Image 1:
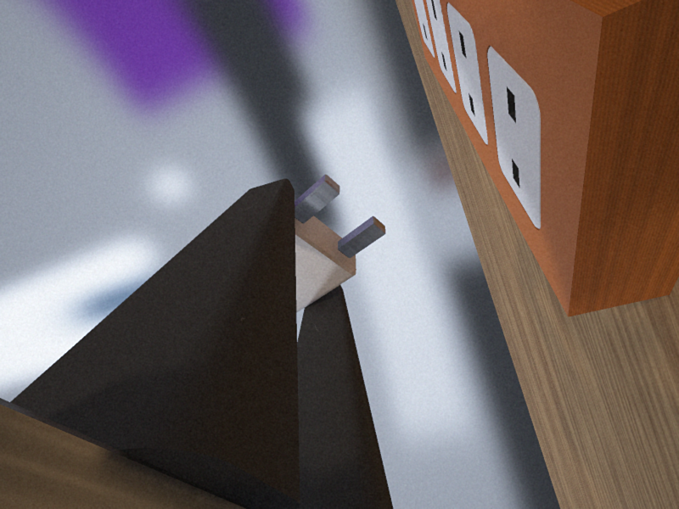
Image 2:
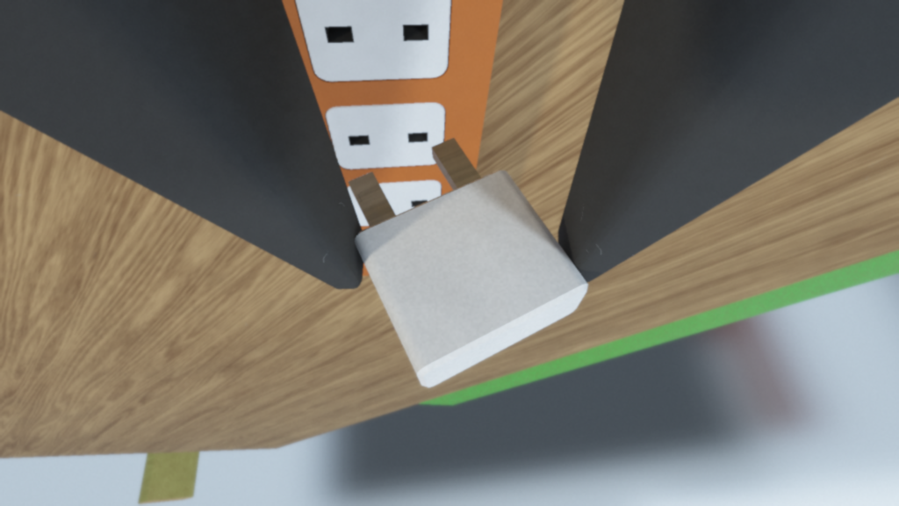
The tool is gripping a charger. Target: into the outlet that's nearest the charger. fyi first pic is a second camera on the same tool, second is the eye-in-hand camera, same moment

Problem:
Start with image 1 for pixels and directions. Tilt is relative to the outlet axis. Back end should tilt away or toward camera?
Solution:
toward
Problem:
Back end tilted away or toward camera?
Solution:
away
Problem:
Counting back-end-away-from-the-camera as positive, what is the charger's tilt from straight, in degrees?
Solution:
12 degrees
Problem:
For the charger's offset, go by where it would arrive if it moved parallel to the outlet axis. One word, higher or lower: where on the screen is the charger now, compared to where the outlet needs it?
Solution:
lower
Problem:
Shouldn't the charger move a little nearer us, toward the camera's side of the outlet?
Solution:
Yes
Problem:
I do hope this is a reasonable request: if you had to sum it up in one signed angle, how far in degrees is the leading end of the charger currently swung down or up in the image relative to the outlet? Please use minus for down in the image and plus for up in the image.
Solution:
+17°
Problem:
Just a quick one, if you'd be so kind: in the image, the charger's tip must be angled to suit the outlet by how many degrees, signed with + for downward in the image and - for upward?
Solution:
+17°
